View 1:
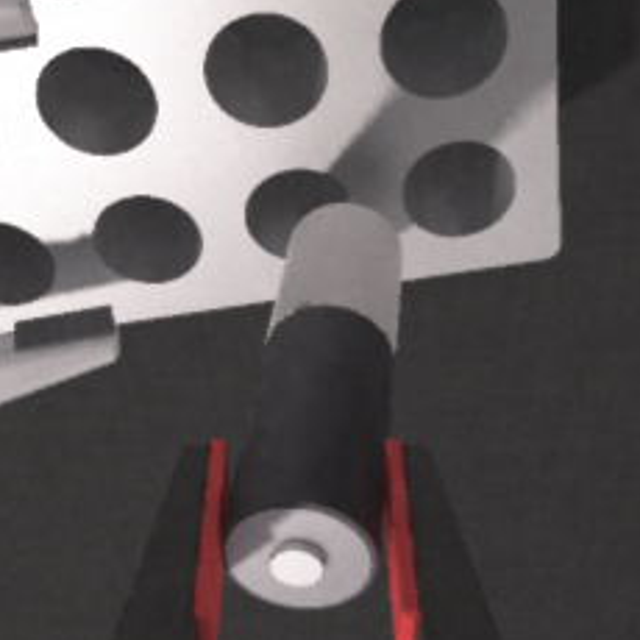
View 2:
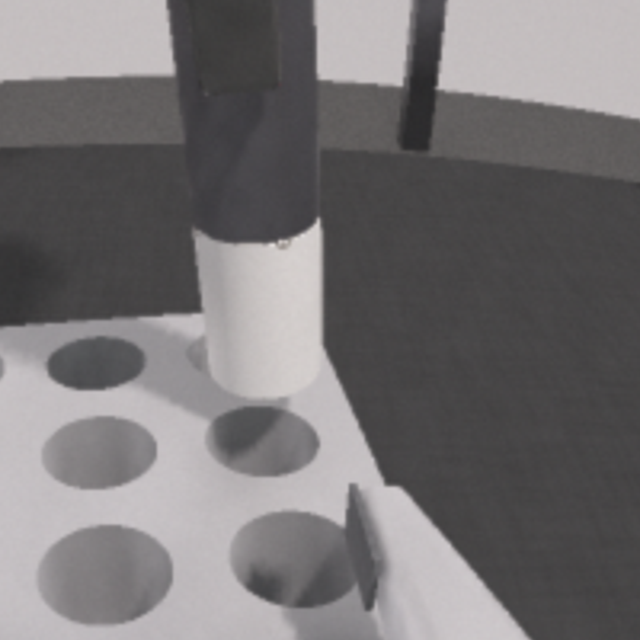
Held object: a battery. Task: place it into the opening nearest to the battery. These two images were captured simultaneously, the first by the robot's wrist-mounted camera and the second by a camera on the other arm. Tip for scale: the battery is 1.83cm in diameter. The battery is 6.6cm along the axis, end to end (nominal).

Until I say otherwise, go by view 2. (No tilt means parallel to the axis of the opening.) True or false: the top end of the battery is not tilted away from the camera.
True
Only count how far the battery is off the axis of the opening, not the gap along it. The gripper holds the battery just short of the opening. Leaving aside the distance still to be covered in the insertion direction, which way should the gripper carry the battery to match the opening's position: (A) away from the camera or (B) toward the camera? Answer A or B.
B
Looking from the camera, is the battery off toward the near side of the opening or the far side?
Far side
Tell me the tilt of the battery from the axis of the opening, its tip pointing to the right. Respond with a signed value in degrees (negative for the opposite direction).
+5.2
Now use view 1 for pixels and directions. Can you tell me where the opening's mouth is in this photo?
(300, 216)
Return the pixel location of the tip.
(345, 252)
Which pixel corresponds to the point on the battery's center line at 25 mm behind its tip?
(331, 345)
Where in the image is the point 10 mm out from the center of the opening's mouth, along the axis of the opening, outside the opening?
(300, 253)
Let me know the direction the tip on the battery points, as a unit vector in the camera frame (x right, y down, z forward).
[0.11, -0.63, 0.77]
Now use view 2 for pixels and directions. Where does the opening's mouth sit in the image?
(262, 439)
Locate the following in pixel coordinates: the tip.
(265, 363)
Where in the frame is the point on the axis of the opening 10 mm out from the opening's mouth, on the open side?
(265, 389)
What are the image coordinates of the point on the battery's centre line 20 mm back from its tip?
(259, 259)
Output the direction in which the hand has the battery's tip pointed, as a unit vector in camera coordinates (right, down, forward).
[0.09, 0.68, 0.73]
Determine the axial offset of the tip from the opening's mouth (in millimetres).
10 mm
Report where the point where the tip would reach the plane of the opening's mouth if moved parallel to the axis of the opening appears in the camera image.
(261, 413)
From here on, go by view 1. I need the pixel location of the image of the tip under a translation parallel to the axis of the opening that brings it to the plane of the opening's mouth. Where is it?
(343, 215)
